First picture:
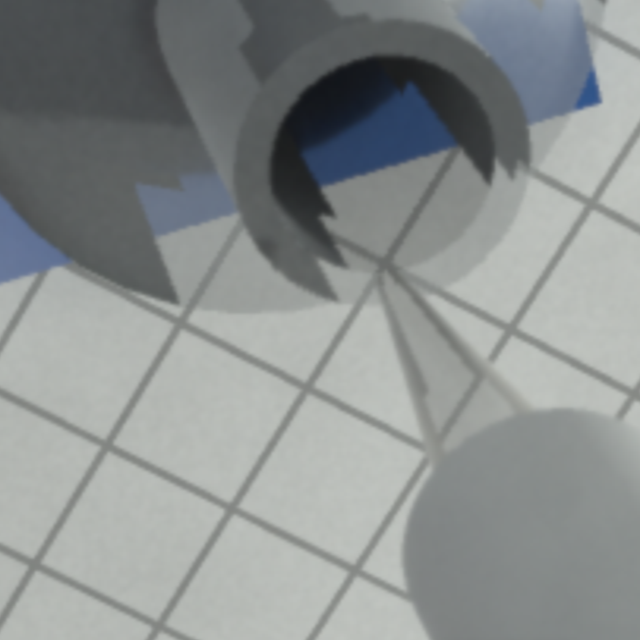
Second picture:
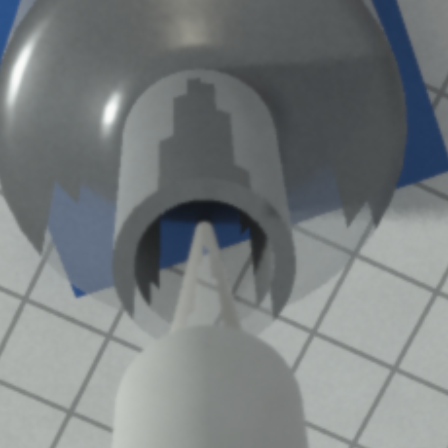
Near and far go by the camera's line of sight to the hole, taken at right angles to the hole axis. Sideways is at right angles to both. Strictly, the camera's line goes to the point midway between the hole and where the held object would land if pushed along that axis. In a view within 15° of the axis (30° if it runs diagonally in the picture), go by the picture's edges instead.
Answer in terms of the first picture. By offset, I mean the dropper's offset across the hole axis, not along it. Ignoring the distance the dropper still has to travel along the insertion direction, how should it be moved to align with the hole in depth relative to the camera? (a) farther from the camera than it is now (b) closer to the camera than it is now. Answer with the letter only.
b
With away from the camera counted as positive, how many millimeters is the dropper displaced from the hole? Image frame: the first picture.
4.4 mm
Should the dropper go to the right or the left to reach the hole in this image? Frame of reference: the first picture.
The right
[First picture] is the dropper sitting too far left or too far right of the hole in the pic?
too far left
